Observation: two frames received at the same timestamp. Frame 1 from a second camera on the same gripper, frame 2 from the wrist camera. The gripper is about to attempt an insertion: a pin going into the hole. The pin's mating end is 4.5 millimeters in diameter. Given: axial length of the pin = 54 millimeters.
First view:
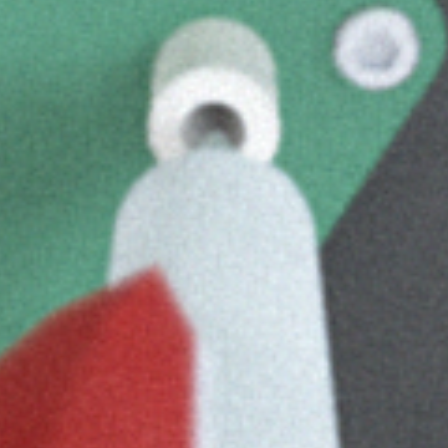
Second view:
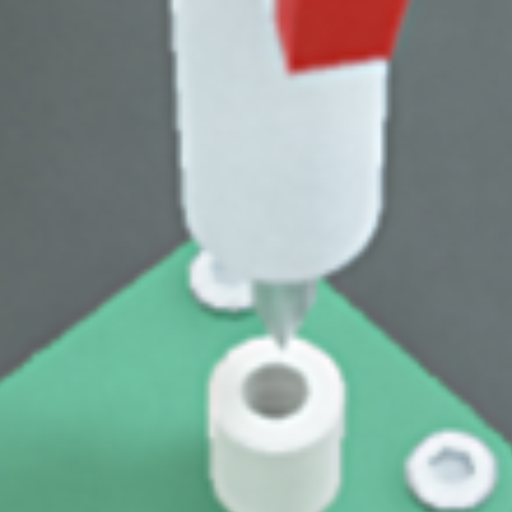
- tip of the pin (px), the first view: (215, 135)
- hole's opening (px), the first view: (213, 132)
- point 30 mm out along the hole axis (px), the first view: (210, 342)
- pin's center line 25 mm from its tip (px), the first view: (213, 309)
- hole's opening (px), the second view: (275, 390)
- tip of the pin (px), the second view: (282, 347)
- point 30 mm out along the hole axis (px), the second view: (273, 120)
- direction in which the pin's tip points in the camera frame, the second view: [0.00, 0.48, 0.88]
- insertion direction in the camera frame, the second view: [0.00, 0.48, 0.88]
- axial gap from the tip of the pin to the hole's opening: 3.7 mm
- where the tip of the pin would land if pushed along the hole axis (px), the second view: (282, 376)
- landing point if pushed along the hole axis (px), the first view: (215, 115)

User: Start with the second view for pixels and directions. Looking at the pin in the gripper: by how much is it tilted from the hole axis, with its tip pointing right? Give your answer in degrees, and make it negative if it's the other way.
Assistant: 0

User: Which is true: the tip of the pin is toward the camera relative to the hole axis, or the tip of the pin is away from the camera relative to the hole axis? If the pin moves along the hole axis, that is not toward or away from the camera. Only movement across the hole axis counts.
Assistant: away

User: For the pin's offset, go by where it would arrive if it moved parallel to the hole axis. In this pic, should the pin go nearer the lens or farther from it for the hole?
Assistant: Nearer
